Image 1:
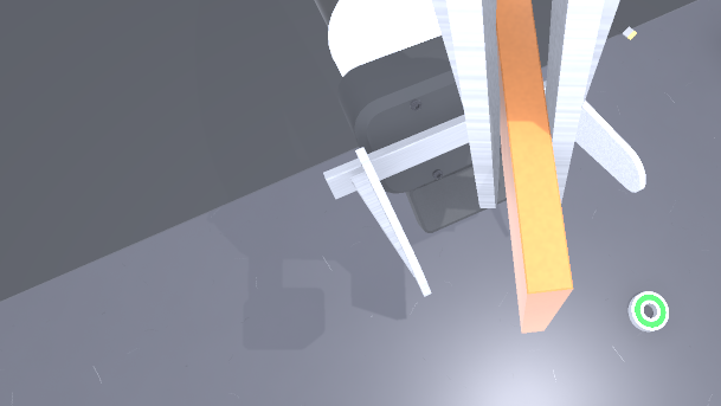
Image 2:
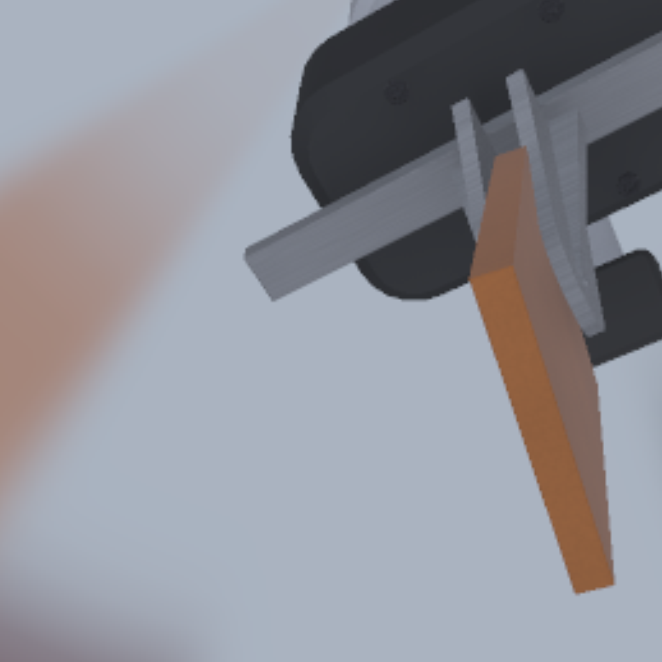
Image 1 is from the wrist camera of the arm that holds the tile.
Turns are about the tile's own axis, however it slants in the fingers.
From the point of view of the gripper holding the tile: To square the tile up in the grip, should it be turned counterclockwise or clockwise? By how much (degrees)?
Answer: Clockwise, 8 degrees
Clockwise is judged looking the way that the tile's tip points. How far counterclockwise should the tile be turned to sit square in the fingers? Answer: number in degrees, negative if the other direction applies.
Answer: -8
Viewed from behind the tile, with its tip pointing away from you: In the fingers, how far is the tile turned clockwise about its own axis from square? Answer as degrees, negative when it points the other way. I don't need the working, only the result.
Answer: -8
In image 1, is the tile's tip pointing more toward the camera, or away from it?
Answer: Away
